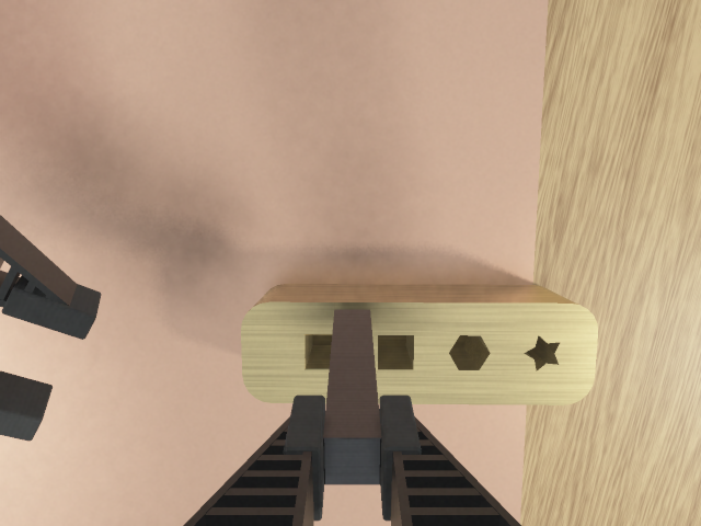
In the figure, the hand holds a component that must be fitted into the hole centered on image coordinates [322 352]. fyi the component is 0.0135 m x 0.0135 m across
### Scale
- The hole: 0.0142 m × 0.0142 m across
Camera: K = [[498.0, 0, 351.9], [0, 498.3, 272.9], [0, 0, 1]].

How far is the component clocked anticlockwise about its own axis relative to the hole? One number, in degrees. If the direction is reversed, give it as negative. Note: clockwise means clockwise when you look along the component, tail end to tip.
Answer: 0.0
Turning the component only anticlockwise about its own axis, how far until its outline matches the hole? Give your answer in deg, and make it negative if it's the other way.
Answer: 0.0
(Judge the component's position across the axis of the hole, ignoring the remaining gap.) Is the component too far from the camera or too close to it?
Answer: Too close to the camera, by 16.1 mm.
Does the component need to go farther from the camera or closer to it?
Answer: Farther from the camera, by 16.1 mm.
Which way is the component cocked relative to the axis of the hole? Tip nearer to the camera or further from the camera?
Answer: nearer
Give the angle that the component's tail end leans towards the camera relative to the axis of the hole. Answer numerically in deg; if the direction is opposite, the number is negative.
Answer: -9.7
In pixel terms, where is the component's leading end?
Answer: [352, 325]
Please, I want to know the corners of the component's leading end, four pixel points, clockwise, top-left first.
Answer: [334, 309], [370, 309], [369, 341], [334, 341]
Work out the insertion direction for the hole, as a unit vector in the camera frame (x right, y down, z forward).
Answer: [0.01, -0.15, 0.99]
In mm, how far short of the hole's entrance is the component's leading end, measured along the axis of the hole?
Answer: 12.2 mm
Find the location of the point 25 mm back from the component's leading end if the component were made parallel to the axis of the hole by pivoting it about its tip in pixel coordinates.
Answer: [351, 345]
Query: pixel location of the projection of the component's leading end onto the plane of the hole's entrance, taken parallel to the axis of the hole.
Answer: [352, 318]
